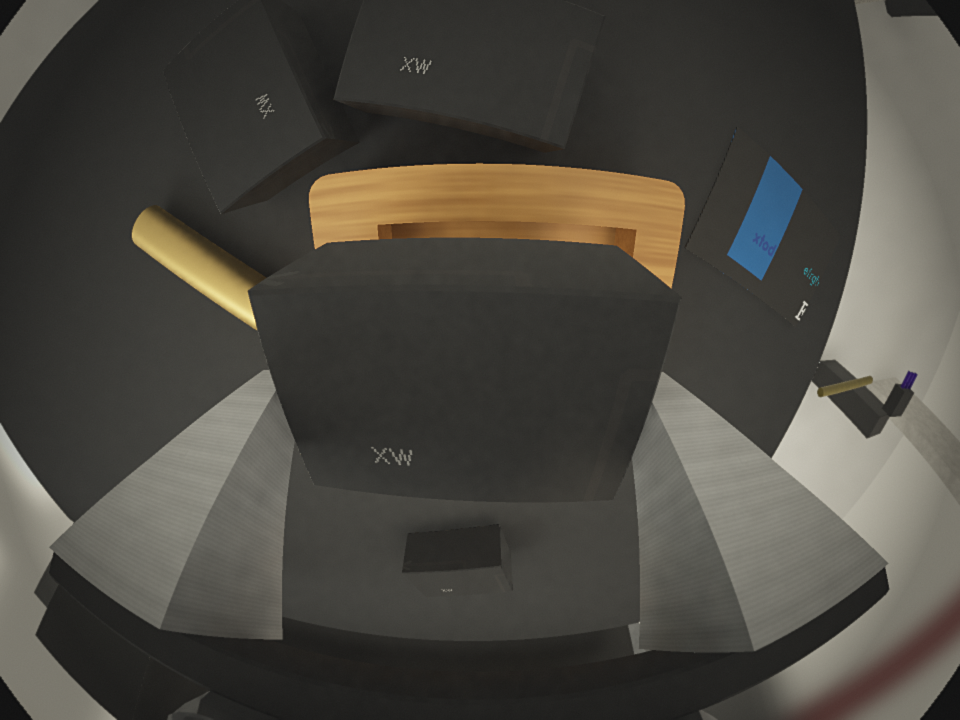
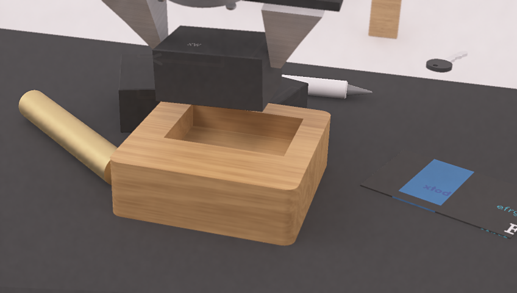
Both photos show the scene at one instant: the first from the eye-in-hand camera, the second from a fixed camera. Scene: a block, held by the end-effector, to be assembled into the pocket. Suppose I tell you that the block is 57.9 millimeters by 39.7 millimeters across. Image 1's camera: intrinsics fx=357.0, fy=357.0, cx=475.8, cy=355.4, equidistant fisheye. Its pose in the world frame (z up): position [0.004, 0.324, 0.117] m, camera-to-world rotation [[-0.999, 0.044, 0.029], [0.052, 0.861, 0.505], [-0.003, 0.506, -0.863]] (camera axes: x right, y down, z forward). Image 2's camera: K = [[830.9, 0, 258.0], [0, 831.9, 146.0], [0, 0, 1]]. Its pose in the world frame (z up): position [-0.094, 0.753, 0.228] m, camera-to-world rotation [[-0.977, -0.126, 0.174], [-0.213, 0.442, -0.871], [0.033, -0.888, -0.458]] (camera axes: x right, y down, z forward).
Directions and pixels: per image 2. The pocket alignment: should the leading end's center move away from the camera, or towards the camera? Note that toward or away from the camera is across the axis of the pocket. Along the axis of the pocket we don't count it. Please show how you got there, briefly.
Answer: Image 2: leading end at (220, 92), pocket at (235, 127)
Image 1: leading end at (468, 329), pocket at (508, 310)
Let g be the gap along the axis, d the offset away from image 2's camera, and s the offset to the right in image 2
s ≈ -8.6 mm
In image 2 it looks 18.8 mm out along the axis: 0.9 g + 0.44 d = 18.8
In image 1 it looks 2.4 mm out along the axis: 0.4 g - 0.91 d - 0.07 s = 2.4
Solving: g = 18.0 mm, d = 5.9 mm
=> Towards

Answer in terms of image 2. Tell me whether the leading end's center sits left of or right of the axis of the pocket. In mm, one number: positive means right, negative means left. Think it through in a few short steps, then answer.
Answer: Leading end at (220, 92), pocket at (235, 127)
Gap along the axis ≈ 18.1 mm
Pushed straight in, it lands at (219, 122)
Its miss has a component of 15.8 px left
Scale that way ≈ 1.85 px/mm
Offset = 15.8 / 1.85 = 8.5 mm
=> -8.5

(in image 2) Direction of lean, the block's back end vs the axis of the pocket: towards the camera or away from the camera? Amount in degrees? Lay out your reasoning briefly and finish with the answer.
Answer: If it were straight, the block would be seen about 66° from end-on
It's seen about 67° from end-on
Its back end leans 67 - 66 = 1° away from the camera, so its leading end points towards the camera
=> 1° away

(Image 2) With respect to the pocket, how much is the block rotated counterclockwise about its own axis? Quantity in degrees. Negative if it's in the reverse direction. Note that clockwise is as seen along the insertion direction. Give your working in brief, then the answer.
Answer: Across its leading end, its midline runs from (170, 87) to (271, 97)
Matched to the pocket, that would run from (170, 87) to (271, 97)
So it's rolled about 0°
=> 0

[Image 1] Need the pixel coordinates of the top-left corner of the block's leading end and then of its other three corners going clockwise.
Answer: (331, 244), (612, 247), (585, 404), (357, 396)

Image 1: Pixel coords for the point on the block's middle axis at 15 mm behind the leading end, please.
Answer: (463, 367)

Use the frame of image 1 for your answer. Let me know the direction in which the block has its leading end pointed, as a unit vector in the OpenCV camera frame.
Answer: [0.05, -0.50, 0.86]

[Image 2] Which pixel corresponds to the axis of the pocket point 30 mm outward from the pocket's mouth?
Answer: (236, 76)

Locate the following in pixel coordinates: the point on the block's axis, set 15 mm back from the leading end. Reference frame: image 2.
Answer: (219, 66)

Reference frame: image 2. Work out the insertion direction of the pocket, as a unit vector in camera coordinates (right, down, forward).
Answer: [-0.03, 0.89, 0.46]

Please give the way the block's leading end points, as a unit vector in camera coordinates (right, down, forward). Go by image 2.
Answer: [0.01, 0.89, 0.45]

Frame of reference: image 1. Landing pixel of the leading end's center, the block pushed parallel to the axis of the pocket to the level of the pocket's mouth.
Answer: (470, 299)
